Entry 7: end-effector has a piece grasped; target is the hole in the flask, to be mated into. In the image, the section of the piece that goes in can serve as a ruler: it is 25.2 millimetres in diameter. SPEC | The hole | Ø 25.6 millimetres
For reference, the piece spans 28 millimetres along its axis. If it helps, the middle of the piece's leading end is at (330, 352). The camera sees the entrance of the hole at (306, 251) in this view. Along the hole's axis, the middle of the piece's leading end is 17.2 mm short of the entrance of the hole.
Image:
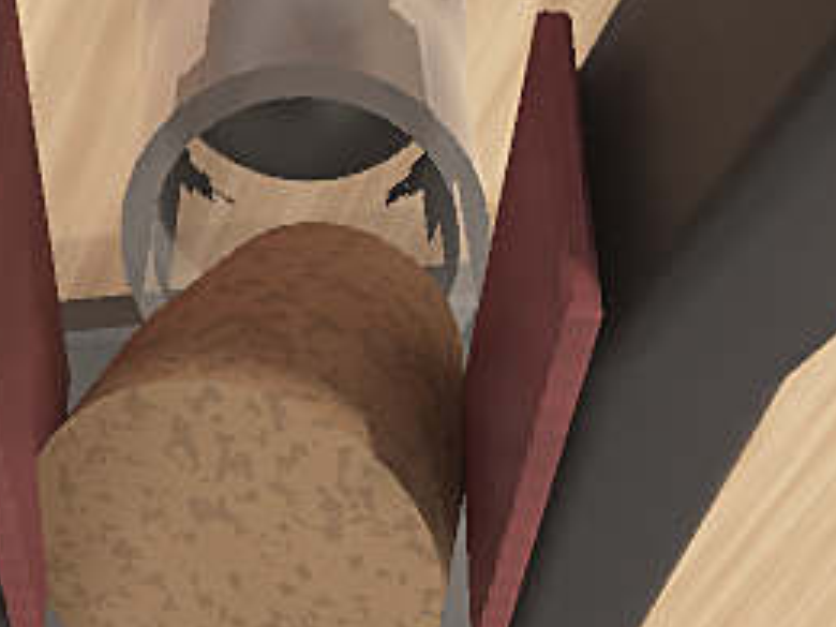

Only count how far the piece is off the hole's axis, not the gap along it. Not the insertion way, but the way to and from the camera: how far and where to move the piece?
0.9 mm farther from the camera
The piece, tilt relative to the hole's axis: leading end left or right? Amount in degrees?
right, 14°
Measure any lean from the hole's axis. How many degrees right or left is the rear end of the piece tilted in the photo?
14° left.
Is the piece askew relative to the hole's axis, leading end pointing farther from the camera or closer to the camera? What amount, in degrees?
farther, 1°
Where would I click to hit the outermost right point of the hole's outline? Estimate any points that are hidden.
(459, 251)
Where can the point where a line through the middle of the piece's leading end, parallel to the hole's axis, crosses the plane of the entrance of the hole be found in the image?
(327, 241)
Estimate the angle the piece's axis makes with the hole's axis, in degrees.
14°
